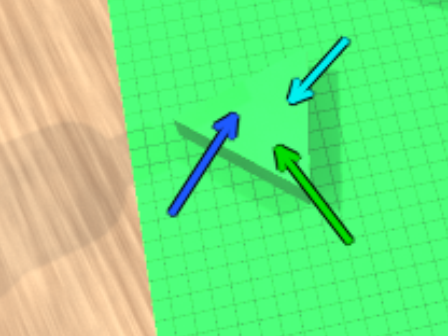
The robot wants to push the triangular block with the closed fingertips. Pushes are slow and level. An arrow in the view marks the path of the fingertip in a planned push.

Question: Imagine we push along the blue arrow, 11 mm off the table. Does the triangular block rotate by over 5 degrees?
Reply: Yes.

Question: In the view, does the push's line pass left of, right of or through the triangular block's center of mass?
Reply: Left of it

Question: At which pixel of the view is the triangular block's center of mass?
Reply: (264, 125)

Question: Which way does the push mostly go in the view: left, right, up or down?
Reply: up

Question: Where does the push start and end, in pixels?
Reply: From (172, 212) to (233, 116)
